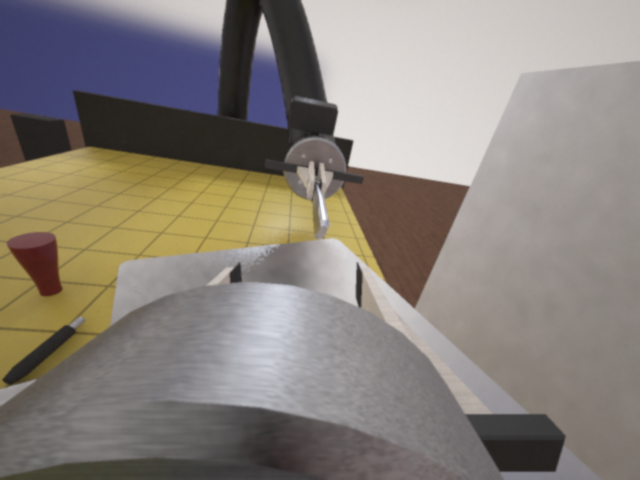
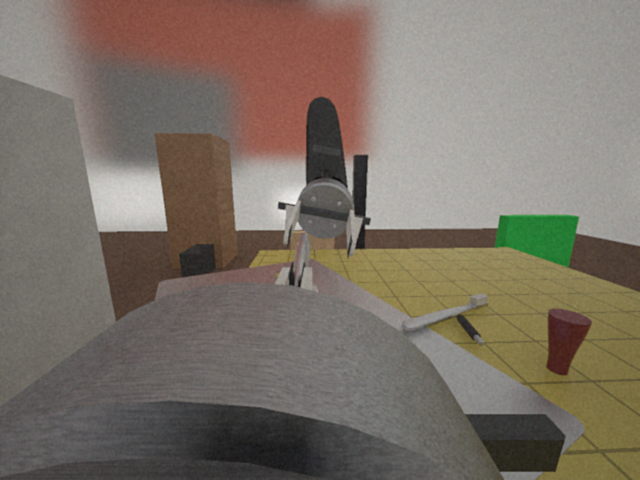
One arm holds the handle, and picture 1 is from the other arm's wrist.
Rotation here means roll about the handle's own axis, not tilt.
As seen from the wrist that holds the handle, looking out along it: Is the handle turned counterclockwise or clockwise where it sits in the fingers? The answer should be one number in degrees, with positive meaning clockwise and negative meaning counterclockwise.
-14
